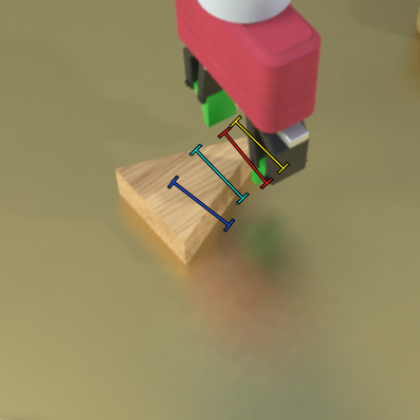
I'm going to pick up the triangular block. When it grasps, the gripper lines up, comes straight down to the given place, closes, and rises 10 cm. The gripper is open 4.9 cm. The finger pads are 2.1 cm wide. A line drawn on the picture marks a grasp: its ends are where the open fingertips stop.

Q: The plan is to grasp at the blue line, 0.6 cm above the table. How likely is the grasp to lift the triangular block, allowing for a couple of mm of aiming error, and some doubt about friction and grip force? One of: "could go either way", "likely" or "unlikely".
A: unlikely
